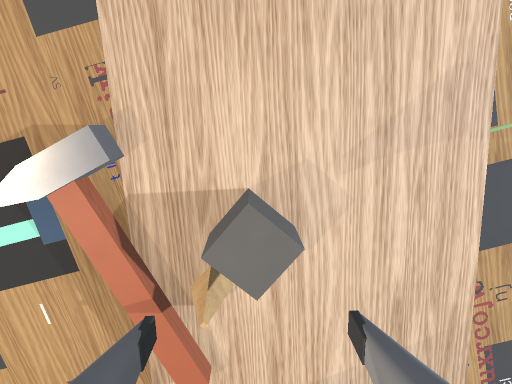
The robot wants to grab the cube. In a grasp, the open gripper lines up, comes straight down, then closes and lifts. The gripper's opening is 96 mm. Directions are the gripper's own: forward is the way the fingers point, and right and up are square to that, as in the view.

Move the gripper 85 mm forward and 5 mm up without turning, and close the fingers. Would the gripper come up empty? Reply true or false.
false
